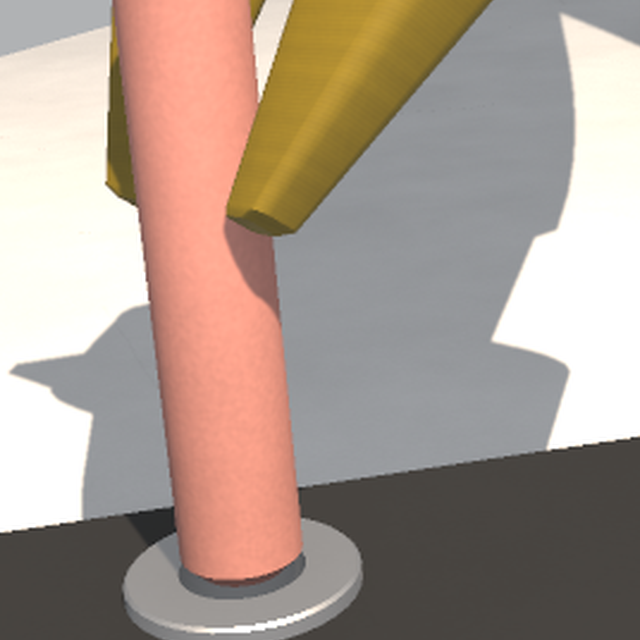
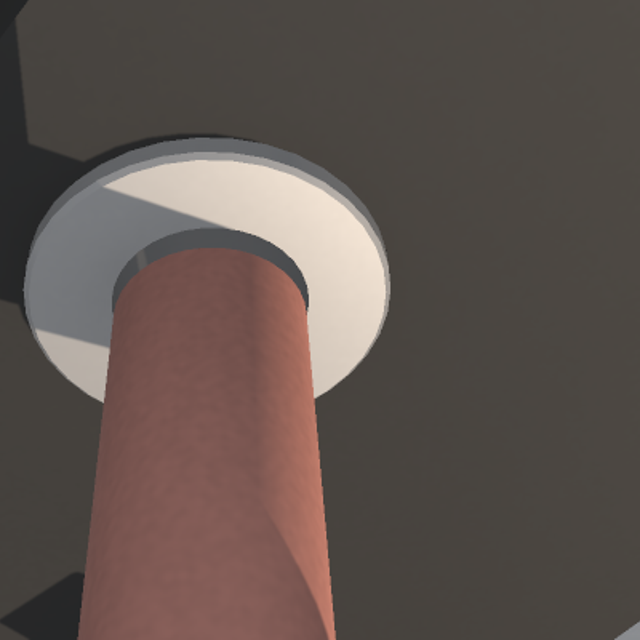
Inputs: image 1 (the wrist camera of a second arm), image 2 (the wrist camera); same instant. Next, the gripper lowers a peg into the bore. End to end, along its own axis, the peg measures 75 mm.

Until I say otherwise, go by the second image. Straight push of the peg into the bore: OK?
Yes. It's lined up and straight, so guide it straight in.

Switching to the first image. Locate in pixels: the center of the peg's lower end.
[243, 565]

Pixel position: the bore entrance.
[242, 567]

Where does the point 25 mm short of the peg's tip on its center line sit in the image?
[220, 357]

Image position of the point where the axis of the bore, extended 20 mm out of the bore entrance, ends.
[223, 402]

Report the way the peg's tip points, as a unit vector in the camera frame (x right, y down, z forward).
[0.09, 0.96, 0.26]

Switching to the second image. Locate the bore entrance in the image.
[211, 304]

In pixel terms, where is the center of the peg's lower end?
[211, 303]

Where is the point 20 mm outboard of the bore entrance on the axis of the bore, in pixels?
[209, 523]

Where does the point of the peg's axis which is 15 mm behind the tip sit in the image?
[210, 459]

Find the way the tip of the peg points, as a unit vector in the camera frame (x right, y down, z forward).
[-0.13, -0.58, 0.81]

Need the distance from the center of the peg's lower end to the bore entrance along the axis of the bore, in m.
0.000

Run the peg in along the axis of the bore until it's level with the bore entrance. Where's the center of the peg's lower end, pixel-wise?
[211, 302]

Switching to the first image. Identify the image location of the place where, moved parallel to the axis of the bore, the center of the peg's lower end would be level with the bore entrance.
[243, 566]
